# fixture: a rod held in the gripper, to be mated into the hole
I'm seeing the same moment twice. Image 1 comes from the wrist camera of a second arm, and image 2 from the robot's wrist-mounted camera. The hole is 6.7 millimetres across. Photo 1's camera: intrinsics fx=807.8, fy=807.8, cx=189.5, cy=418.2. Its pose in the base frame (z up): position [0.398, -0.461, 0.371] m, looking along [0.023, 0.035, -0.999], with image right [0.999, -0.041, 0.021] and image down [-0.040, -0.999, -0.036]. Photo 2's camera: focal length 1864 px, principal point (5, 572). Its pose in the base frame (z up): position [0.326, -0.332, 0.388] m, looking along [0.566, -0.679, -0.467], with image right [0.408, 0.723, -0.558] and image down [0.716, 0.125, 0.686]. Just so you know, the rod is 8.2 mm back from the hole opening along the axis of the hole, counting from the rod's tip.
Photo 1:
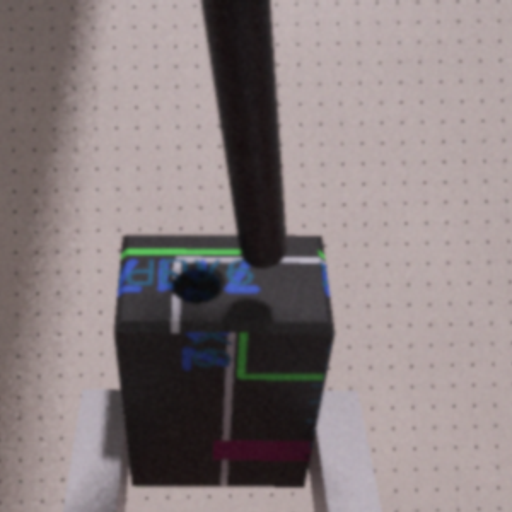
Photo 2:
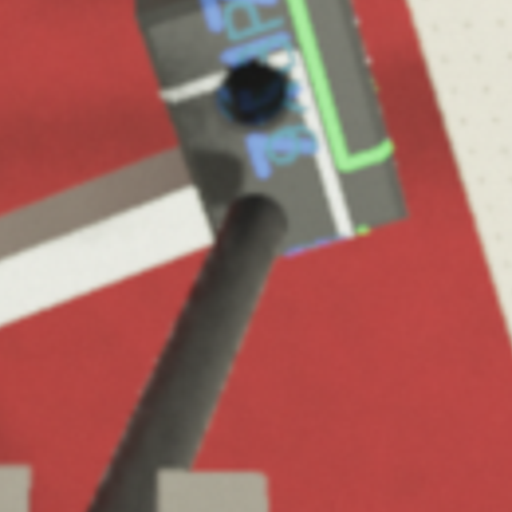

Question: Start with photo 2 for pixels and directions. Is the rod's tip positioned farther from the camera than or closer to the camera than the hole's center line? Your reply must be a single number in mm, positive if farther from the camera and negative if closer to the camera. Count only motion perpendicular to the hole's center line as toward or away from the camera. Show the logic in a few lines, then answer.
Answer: Photo 2: tip at (256, 222), hole at (252, 96)
Photo 1: tip at (263, 248), hole at (196, 283)
Let g be the gap along the axis, d the offset away from photo 2's camera, and s the offset to the right in photo 2
s ≈ -1.3 mm
In photo 2 it looks 11.3 mm out along the axis: 0.43 g + 0.9 d + 0.01 s = 11.3
In photo 1 it looks 4.1 mm out along the axis: 0.73 g - 0.11 d + 0.68 s = 4.1
Solving: g = 8.1 mm, d = 8.7 mm
Final answer: +8.7
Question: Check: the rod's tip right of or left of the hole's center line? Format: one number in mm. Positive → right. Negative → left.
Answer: -1.3
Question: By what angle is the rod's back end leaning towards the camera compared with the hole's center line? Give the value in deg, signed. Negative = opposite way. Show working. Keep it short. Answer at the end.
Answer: Tip at (256, 222)
30 mm back along its center line: (188, 378)
If it were straight, that would be at (280, 404)
The difference has a component of 33.0 px closer to the camera
At about 10.36 px/mm, that's 33.0 / 10.36 = 3.2 mm
Its back end leans asin(3.2 / 30) = 6° that way, so its tip points farther from the camera
Final answer: +6
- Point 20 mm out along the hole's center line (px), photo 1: (196, 153)
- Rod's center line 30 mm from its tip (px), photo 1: (241, 46)
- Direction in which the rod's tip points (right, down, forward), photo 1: [0.15, 0.42, 0.90]
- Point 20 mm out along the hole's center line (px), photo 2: (267, 198)
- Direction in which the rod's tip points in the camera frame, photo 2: [0.29, -0.56, 0.78]
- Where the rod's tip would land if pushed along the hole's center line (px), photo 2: (250, 180)
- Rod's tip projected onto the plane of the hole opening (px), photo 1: (259, 297)
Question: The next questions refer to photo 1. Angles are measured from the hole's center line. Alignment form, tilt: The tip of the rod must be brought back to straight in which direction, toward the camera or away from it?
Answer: The tip must be brought back 13° toward the camera.
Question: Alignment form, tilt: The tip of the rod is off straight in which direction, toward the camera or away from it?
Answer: The tip is off straight by 13° away from the camera.
